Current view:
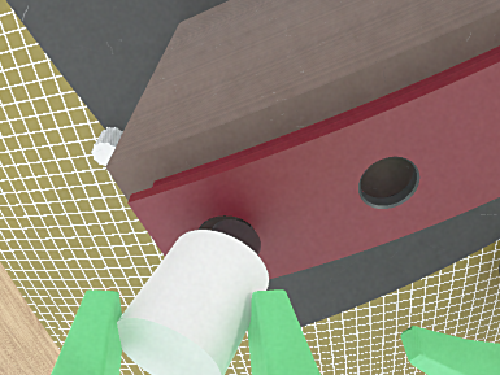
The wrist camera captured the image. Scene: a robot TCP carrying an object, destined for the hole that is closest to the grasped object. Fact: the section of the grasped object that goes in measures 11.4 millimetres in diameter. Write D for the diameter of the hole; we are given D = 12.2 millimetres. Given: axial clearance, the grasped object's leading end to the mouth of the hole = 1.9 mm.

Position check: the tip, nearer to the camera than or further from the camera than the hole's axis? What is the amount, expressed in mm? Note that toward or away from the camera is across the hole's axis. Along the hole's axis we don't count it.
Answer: Nearer, 1.8 mm

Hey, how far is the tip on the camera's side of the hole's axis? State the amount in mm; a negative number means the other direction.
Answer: 1.8

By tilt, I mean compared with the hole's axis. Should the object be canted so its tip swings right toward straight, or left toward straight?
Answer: Left

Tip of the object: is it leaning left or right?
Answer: Right.

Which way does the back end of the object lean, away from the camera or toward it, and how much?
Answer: Away from the camera, 3 degrees.
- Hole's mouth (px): (226, 238)
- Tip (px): (236, 238)
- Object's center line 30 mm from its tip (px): (171, 347)
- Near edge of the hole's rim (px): (228, 217)
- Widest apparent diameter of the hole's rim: 56 px
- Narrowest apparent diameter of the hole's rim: 40 px
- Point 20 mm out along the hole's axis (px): (218, 308)
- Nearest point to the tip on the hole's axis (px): (226, 244)
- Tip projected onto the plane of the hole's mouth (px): (237, 233)
